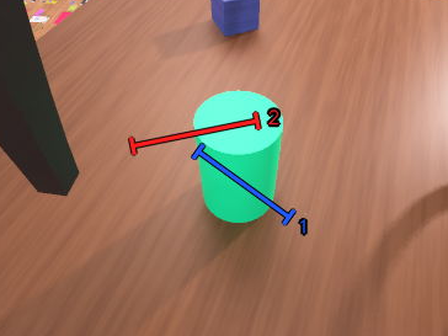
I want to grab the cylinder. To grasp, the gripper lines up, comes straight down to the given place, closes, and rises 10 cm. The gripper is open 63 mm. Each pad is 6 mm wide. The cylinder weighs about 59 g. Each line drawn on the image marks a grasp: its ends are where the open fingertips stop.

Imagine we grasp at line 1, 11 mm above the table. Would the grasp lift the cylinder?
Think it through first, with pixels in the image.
Open fingertips: (198, 151) and (288, 217)
Way in: clear.
The fingers overlap it by 44 mm from their tips.
Width at the pads: 38 mm
Once gripped, the pads press on it head-on.
Weight: about 59 g
Center of mass: (238, 159), 1 mm horizontally from the middle of where it's gripped
The pads can hold that.
Answer: Yes.
